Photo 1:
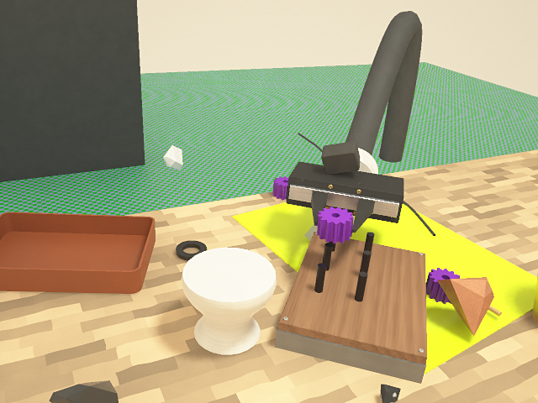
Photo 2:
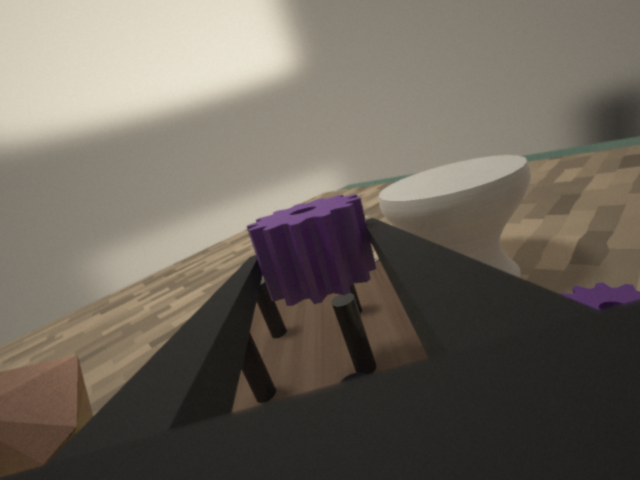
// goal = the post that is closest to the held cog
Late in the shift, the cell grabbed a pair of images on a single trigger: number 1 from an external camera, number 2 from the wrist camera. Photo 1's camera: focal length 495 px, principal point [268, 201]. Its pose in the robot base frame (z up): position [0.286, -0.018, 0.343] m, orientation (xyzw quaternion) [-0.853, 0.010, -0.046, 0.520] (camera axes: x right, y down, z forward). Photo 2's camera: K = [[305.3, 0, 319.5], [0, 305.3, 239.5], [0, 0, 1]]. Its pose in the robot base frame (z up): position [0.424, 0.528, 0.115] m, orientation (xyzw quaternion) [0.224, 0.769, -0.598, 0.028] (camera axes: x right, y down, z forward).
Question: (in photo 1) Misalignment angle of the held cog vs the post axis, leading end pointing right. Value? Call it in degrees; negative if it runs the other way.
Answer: 4
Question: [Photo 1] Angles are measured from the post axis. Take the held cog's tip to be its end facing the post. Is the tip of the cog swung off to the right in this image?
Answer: Yes.
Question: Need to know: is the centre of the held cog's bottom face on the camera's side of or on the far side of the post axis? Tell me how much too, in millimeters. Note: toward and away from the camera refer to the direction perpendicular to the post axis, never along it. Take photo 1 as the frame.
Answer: Far side, 3.3 mm
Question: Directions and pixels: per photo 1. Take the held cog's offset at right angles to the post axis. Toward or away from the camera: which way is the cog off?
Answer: Away from the camera
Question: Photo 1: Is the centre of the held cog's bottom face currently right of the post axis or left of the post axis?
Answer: Right
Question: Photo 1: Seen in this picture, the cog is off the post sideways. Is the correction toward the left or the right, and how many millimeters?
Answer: Toward the left, 4.2 mm
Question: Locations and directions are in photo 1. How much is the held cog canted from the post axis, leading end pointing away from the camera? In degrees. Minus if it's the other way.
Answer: 1
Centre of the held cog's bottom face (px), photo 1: [334, 234]
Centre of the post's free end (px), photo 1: [328, 244]
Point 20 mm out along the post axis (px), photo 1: [331, 229]
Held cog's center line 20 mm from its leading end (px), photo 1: [335, 218]
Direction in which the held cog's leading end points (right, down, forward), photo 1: [0.00, 0.88, 0.47]
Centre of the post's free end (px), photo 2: [342, 299]
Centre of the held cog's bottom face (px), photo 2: [321, 277]
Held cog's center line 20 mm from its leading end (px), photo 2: [306, 221]
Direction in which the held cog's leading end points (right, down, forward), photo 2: [0.25, 0.93, 0.26]
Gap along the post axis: 12.3 mm
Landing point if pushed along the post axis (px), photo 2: [332, 307]
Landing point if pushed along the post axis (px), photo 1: [332, 243]
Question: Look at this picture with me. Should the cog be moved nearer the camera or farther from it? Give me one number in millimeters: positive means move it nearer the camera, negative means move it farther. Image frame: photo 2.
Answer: -3.2 mm
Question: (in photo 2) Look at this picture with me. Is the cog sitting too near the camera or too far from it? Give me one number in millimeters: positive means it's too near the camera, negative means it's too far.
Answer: +3.2 mm
